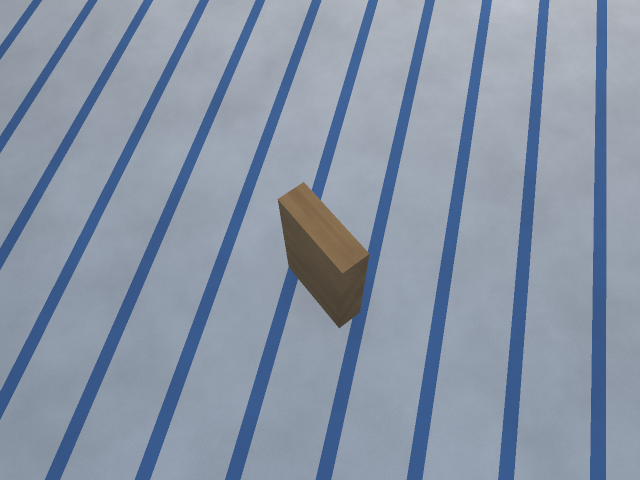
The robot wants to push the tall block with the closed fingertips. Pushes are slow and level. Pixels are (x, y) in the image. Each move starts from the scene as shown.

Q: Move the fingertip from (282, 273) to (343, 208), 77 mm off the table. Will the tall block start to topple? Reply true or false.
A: true

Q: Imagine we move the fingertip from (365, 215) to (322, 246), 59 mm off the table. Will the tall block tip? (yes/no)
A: yes

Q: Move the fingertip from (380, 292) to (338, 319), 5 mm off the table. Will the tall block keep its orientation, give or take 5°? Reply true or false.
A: false
